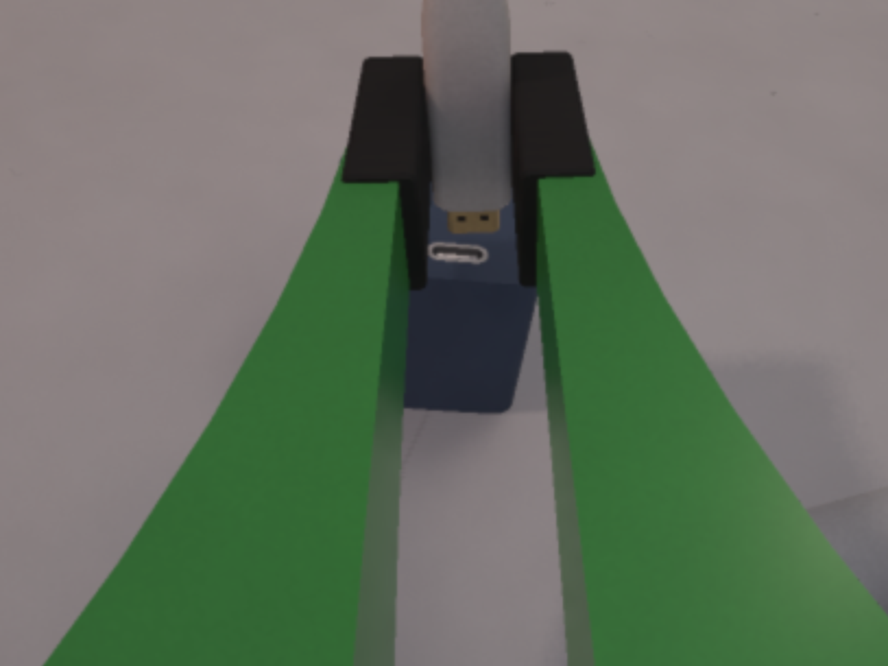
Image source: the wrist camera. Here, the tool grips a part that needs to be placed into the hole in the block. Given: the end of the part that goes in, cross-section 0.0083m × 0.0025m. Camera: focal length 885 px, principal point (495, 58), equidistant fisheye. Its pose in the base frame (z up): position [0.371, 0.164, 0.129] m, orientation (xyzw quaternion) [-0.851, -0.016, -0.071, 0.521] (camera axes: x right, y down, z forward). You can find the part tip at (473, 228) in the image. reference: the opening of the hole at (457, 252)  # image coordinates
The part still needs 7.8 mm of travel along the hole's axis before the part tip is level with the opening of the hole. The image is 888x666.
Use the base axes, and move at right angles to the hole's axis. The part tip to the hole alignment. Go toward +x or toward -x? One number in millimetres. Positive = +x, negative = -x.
-1.7

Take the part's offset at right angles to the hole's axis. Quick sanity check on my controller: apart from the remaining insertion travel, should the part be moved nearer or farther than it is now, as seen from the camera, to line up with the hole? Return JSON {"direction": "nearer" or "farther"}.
{"direction": "farther"}

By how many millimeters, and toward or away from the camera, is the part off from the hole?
2.8 mm toward the camera.

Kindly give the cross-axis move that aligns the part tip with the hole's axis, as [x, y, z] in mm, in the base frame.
[-1.7, 3.0, 0.0]

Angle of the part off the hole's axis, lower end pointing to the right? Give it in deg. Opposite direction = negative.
+9

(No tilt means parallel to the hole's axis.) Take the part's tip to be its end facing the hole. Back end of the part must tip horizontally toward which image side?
Right

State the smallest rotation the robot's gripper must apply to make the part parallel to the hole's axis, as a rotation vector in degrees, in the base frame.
[-4, 9, 0]

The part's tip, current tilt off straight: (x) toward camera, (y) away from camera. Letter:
y

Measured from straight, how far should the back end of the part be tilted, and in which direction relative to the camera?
5°, away from the camera

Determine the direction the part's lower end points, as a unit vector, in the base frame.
[0.16, 0.06, -0.99]

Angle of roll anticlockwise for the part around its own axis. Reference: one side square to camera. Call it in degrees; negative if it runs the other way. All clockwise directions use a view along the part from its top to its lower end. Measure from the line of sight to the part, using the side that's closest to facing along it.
-1
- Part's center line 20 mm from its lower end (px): (469, 127)
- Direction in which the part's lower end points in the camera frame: [0.02, 0.86, 0.51]
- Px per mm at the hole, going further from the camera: 3.7
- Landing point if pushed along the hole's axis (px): (467, 265)
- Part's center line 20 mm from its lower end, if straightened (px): (490, 123)
